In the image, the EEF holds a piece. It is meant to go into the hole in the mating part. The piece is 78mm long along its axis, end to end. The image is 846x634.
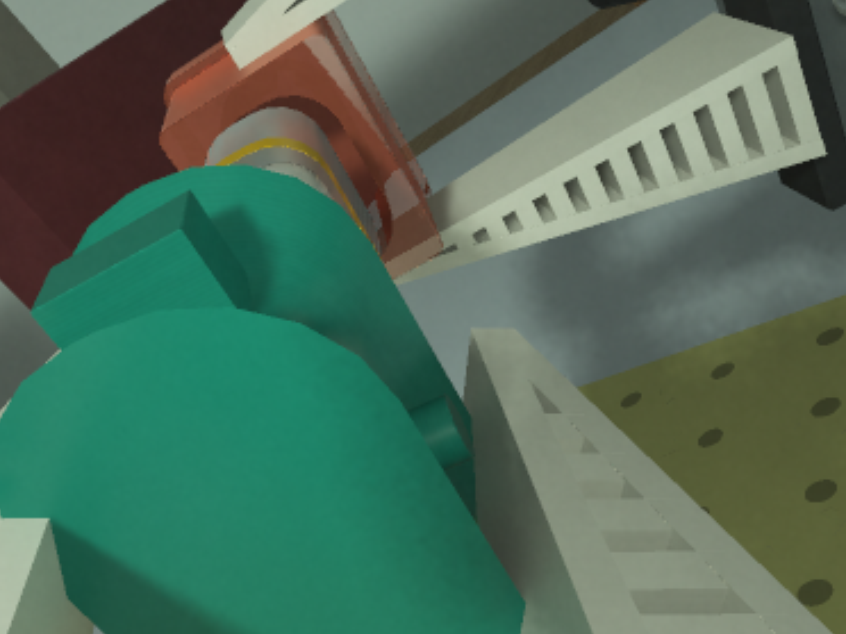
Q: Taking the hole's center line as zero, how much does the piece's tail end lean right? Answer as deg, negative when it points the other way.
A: -1.0

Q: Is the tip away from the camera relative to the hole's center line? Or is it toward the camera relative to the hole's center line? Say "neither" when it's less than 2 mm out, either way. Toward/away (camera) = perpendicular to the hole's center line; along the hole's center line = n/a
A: toward

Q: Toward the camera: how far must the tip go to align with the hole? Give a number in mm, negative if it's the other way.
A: -3.3

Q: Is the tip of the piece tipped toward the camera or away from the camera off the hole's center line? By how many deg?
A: 0.5° toward

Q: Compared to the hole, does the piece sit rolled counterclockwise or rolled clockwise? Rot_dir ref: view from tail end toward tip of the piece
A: clockwise

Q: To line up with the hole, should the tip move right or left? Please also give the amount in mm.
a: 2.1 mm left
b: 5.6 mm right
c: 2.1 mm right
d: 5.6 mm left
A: c

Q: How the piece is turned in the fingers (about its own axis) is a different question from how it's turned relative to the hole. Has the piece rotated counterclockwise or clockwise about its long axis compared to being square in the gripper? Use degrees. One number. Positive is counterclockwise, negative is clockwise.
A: +28.9
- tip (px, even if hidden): (293,203)
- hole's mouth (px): (306,196)
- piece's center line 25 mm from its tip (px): (295,282)
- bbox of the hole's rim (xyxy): [216, 95, 392, 286]
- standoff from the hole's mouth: 10.5 mm
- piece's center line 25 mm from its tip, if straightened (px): (298,280)
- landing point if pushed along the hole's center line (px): (291,178)
